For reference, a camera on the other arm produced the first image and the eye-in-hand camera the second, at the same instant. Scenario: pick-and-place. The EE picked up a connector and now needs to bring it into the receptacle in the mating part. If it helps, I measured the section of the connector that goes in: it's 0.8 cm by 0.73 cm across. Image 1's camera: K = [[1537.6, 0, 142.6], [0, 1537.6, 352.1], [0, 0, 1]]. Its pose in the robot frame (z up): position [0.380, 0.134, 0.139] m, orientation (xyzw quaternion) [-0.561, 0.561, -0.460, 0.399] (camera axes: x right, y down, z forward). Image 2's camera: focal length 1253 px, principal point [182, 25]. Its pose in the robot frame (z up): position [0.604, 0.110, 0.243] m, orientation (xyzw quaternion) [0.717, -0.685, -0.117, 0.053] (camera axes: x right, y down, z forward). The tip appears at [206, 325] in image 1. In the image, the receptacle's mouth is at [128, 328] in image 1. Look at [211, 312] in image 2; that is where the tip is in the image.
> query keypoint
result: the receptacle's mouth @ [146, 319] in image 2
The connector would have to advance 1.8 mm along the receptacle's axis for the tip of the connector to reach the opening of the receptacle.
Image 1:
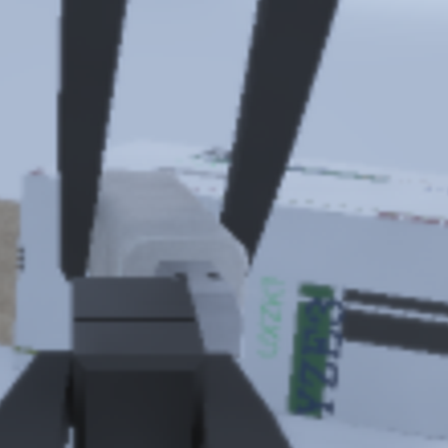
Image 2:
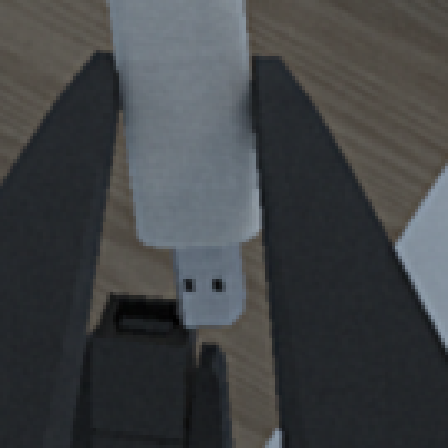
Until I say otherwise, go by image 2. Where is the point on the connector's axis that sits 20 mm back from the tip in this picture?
[194, 162]
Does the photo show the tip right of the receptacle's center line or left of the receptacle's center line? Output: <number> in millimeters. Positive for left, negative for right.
-8
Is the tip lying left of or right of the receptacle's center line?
right
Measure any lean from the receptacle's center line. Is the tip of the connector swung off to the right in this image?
Yes.
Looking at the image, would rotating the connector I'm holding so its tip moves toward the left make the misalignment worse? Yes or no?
No
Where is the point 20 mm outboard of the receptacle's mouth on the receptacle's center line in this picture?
[149, 172]
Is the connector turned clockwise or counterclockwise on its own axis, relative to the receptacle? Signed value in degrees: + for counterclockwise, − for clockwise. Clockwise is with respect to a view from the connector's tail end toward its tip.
1.8
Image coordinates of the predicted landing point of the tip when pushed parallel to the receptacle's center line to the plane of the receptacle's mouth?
[210, 325]
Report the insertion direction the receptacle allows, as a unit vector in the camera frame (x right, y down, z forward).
[-0.03, 0.95, 0.31]
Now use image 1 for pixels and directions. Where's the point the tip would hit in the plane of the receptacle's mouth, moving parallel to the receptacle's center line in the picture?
[208, 330]
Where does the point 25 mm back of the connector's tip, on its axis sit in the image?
[160, 260]
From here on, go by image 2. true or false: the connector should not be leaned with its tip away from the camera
false
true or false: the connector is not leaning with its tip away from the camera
true
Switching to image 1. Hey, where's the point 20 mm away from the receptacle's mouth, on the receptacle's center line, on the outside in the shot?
[122, 272]
